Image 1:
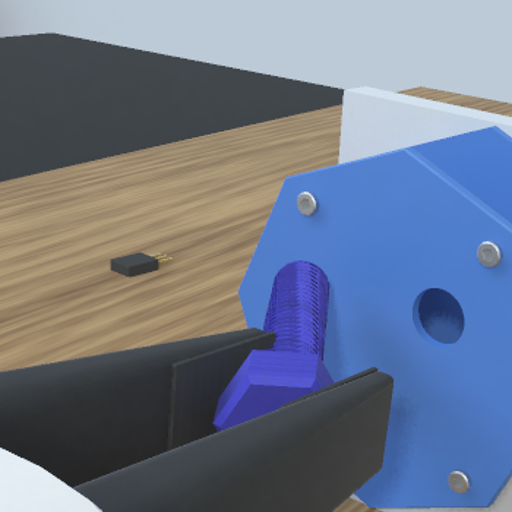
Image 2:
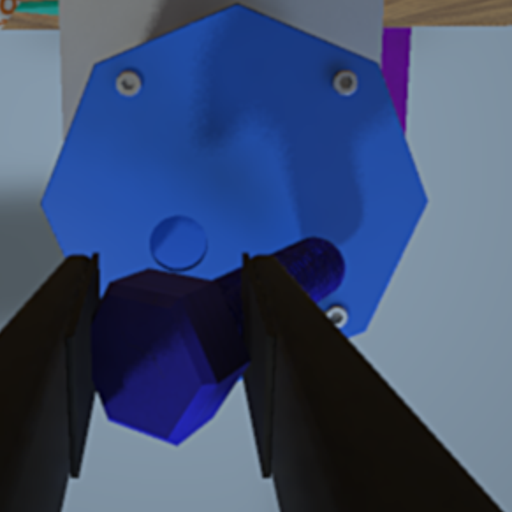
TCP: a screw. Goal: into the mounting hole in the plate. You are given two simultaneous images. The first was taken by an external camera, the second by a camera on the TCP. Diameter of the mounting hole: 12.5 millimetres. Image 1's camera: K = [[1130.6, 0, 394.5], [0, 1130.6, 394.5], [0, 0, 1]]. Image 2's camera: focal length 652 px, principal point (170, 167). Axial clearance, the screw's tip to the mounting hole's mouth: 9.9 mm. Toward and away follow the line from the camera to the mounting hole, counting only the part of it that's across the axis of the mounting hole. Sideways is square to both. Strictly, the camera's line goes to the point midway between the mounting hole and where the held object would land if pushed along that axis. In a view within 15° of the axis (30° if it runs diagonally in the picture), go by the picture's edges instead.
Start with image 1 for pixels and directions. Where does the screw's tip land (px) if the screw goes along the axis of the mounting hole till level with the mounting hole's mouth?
(329, 275)
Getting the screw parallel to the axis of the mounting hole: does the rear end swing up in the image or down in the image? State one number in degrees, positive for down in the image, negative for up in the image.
-21
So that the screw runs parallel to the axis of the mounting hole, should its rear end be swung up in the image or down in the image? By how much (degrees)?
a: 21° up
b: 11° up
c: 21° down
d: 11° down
a
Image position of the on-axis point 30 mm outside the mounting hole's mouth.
(353, 358)
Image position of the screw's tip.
(301, 285)
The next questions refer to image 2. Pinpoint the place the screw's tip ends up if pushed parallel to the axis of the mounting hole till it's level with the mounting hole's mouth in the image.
(307, 251)
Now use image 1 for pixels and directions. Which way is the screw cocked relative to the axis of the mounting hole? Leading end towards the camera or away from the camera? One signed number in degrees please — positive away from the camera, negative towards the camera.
+28
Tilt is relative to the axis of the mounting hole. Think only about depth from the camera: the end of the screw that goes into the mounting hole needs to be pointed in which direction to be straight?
Toward the camera
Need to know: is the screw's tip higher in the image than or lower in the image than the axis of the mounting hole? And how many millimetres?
higher, 17.0 mm
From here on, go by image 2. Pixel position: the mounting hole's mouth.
(178, 244)
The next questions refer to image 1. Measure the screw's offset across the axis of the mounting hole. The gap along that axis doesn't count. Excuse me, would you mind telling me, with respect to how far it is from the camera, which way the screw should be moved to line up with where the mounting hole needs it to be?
Nearer the camera
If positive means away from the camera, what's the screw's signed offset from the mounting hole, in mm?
+22.0 mm
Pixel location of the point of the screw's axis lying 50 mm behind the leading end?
(283, 400)
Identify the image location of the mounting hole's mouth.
(437, 317)
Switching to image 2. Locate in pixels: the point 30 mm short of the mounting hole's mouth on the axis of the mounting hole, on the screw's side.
(182, 293)
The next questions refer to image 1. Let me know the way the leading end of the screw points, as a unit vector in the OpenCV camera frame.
[-0.01, -0.47, 0.88]
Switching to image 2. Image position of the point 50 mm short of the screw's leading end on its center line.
(182, 340)
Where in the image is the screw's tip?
(318, 265)
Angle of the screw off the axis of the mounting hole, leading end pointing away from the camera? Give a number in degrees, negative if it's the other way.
+18
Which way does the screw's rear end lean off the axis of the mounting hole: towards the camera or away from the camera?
towards
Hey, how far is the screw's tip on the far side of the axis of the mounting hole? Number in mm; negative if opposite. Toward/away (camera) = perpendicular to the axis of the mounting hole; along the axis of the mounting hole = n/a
+12.3
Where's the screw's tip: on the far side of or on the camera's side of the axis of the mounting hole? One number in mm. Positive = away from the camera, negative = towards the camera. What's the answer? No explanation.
+12.3
